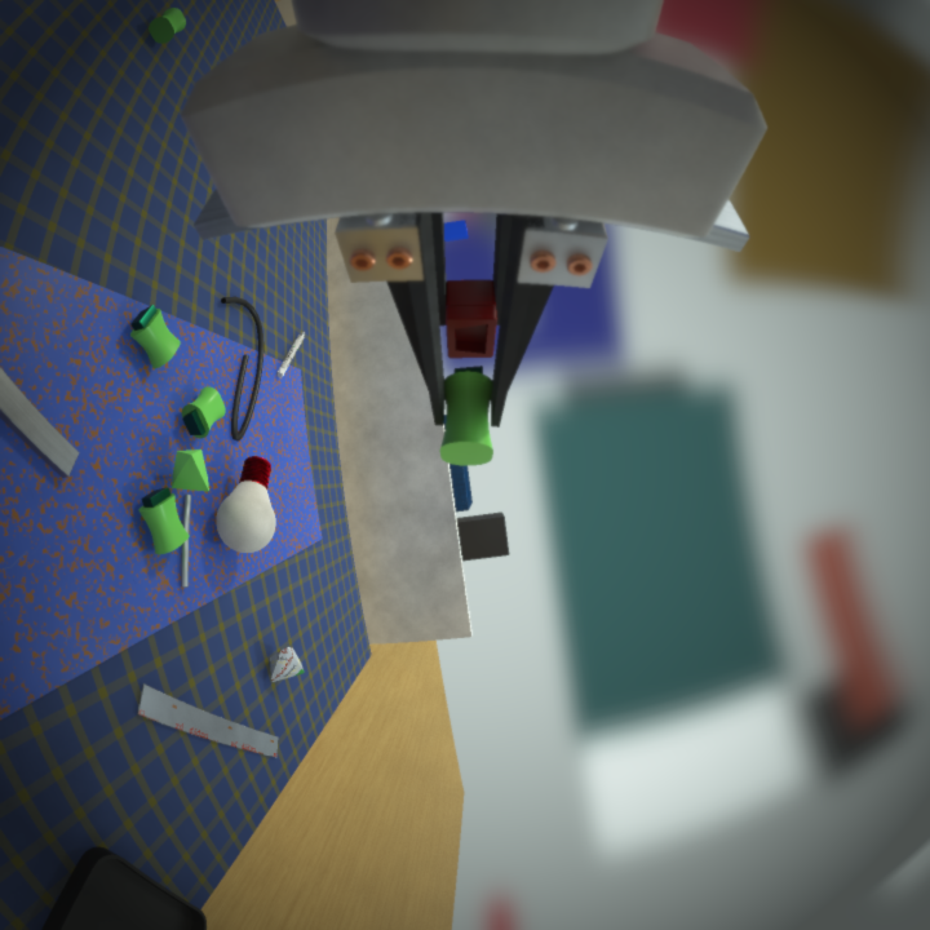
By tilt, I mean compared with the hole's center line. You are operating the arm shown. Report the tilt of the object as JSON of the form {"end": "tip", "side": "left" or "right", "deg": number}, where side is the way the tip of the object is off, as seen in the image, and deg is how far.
{"end": "tip", "side": "right", "deg": 3}
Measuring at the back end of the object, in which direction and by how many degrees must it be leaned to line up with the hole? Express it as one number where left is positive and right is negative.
-3°
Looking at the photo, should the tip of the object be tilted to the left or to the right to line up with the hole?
To the left.
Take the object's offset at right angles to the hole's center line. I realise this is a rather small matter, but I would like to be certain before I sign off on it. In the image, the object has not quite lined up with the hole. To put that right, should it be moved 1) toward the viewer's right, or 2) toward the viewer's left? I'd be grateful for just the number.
1
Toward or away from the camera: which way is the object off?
Away from the camera
